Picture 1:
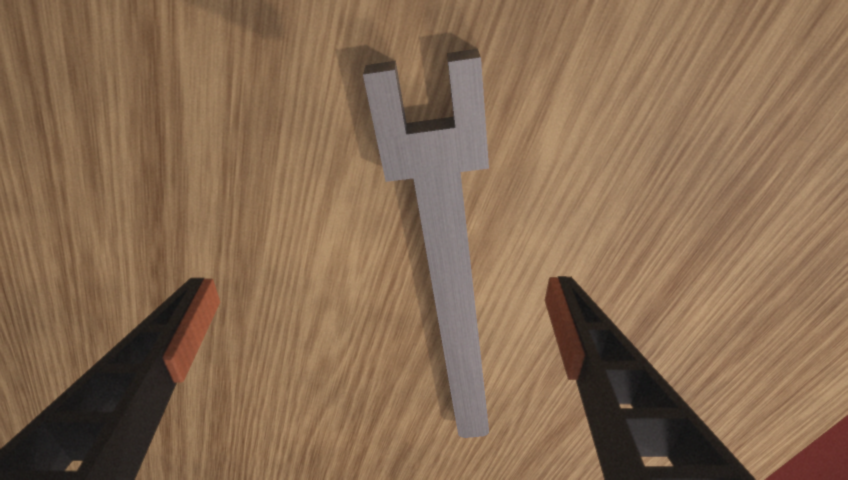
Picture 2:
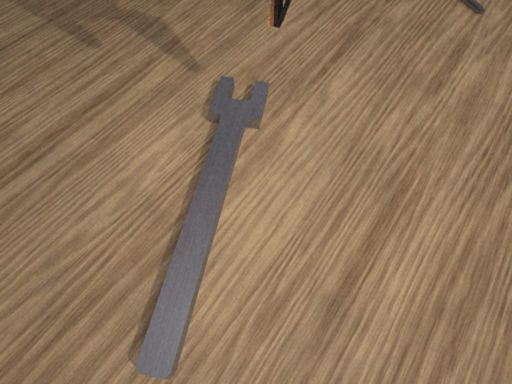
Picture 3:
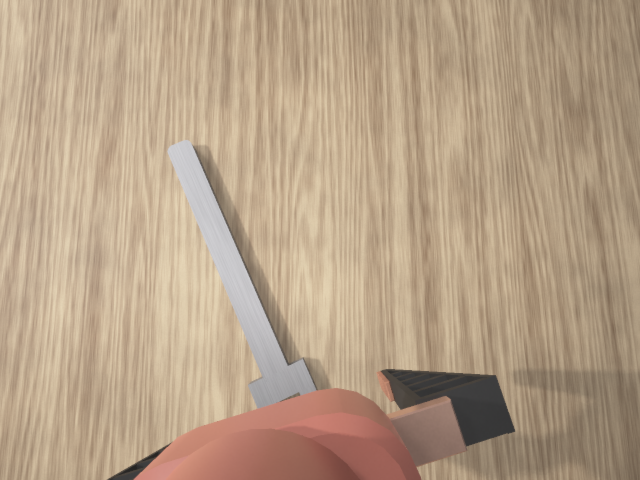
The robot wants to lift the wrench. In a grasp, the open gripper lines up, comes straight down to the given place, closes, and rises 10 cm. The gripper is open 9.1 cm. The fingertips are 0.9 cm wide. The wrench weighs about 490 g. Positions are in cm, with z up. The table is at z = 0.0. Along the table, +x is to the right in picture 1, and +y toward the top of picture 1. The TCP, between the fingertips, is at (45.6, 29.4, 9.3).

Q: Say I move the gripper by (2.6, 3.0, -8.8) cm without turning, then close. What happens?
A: It swings in the fingers, since they grip too far from its center of mass.
